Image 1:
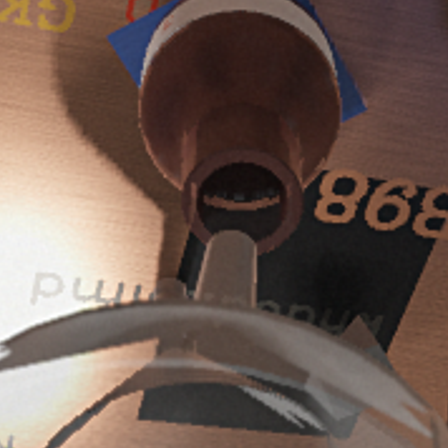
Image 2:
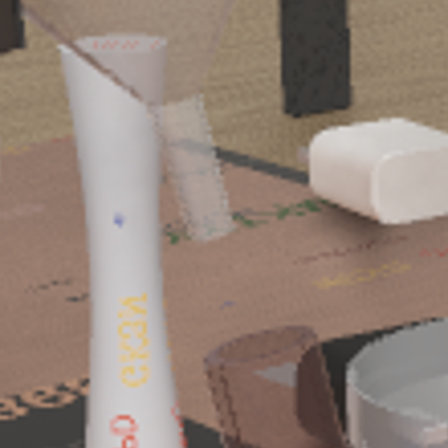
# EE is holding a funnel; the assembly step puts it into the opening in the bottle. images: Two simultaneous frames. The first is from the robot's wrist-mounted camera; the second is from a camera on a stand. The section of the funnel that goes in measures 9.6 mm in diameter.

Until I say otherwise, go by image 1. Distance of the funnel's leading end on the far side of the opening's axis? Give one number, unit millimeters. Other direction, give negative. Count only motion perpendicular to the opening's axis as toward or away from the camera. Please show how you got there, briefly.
Image 1: tip at (231, 252), opening at (242, 203)
Image 2: tip at (212, 233), opening at (259, 344)
Let g be the gap along the axis, d the offset away from image 1's camera, and s the offset to the right in image 1
s ≈ -1.8 mm
In image 1 it looks 7.3 mm out along the axis: 0.45 g + 0.89 d + 0.01 s = 7.3
In image 2 it looks 21.5 mm out along the axis: 0.97 g - 0.17 d + 0.17 s = 21.5
Solving: g = 22.0 mm, d = -2.9 mm
Final answer: -2.9
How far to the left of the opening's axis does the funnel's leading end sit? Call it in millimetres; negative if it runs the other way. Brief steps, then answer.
Tip at (231, 252), opening at (242, 203)
Gap along the axis ≈ 22.0 mm
Pushed straight in, it lands at (231, 188)
Its miss has a component of 10.8 px to the left
Scale that way ≈ 5.99 px/mm
Offset = 10.8 / 5.99 = 1.8 mm
Final answer: 1.8
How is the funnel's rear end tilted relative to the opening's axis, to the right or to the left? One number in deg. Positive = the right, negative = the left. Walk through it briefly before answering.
Tip at (231, 252)
30 mm back along its center line: (216, 364)
If it were straight, that would be at (232, 361)
The difference has a component of 16.4 px to the left
At about 7.6 px/mm, that's 16.4 / 7.6 = 2.2 mm
Its rear end leans asin(2.2 / 30) = 4° that way, so its tip points to the right
Final answer: -4
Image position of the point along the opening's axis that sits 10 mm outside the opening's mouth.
(243, 231)
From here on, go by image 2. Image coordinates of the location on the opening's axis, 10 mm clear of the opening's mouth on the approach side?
(246, 292)
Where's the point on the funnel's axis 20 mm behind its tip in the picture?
(182, 129)
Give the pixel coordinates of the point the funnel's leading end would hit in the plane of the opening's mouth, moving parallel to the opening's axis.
(241, 348)
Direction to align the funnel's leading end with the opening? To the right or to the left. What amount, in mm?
right, 3.2 mm
